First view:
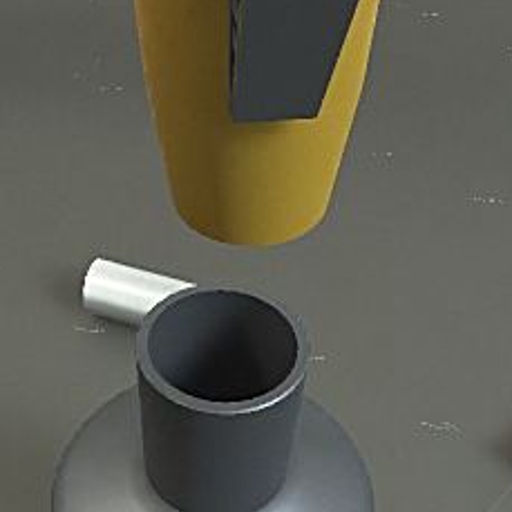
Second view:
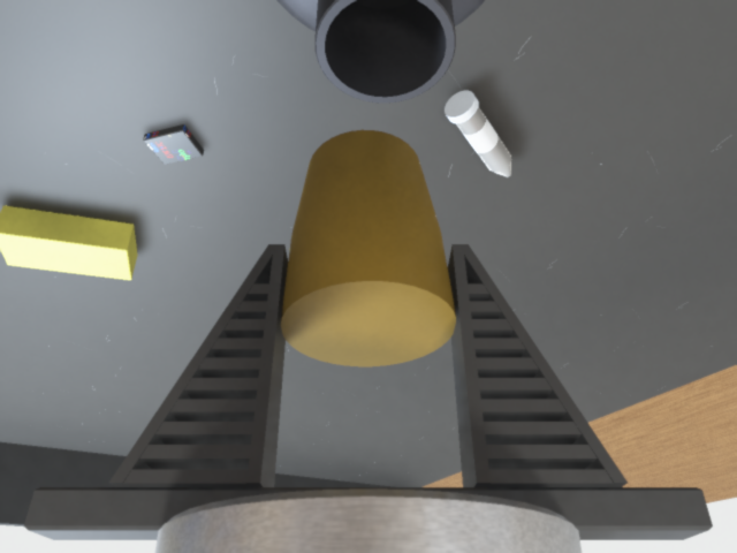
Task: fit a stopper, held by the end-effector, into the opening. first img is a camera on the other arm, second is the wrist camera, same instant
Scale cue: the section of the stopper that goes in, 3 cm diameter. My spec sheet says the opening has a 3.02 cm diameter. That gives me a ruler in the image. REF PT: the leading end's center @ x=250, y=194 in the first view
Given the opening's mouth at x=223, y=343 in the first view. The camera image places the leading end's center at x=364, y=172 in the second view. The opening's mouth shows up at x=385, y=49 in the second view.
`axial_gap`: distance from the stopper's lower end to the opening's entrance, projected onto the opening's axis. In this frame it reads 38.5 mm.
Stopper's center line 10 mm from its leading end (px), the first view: x=251, y=135
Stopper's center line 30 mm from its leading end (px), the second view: x=367, y=288
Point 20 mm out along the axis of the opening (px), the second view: x=386, y=105
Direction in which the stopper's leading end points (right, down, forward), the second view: [-0.02, -0.83, 0.56]
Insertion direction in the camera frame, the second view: [0.00, -0.85, 0.53]
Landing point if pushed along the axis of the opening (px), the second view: x=365, y=56
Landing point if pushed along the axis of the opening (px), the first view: x=237, y=361
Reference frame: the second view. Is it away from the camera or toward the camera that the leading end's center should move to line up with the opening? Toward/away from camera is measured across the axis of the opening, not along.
Toward
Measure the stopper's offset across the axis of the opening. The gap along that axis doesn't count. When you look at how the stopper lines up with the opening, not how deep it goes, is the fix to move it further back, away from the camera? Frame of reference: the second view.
No
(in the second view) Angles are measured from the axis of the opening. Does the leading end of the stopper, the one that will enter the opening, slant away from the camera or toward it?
away
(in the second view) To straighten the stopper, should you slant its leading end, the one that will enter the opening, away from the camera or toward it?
toward
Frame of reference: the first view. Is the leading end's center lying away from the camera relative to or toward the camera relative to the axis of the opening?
Toward
